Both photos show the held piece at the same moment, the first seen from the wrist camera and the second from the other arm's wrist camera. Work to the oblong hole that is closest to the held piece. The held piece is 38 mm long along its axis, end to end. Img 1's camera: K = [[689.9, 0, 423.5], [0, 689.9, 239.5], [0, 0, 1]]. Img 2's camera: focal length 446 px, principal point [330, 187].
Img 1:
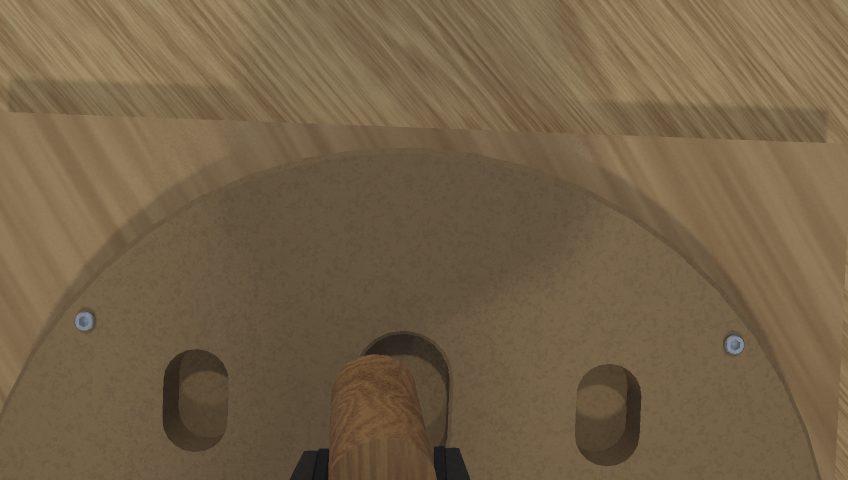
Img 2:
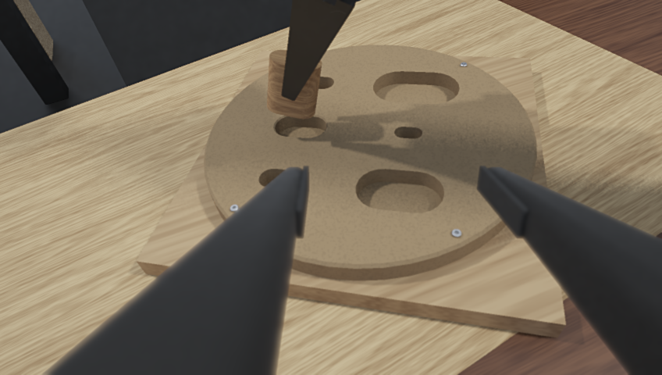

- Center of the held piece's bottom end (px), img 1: [374, 421]
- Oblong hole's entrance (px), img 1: [402, 407]
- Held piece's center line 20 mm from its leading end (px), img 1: [378, 468]
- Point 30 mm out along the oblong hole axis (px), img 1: [398, 443]
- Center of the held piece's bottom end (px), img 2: [291, 108]
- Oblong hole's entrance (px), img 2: [300, 125]
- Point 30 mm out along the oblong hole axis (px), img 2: [293, 92]
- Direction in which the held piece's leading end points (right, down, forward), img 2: [-0.14, 0.72, 0.68]
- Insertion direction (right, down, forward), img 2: [0.10, 0.68, 0.73]
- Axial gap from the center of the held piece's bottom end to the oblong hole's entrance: 20.5 mm
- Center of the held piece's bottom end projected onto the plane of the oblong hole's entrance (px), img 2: [295, 130]
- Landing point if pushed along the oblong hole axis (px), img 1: [379, 400]

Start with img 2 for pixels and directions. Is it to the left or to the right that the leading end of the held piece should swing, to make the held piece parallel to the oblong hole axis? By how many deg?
Right, 14.2°

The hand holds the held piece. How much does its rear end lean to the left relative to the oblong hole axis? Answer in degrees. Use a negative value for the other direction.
-14.2

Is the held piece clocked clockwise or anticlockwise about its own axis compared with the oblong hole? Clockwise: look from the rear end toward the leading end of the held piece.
Anticlockwise

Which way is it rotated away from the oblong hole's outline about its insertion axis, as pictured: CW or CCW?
CCW

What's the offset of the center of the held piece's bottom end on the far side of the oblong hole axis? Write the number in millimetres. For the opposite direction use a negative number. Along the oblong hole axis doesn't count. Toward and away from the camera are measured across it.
-5.0

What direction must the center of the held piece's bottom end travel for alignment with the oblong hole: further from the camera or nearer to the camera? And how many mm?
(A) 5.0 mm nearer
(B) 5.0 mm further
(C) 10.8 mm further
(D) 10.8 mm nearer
B

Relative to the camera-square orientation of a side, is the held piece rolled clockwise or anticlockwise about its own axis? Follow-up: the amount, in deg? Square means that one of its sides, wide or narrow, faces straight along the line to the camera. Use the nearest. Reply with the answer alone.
Clockwise, 10.0°

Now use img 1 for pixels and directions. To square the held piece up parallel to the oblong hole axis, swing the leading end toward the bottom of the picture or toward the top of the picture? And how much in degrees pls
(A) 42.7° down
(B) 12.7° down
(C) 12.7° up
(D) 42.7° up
B

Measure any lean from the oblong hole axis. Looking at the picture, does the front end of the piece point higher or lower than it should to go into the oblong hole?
higher
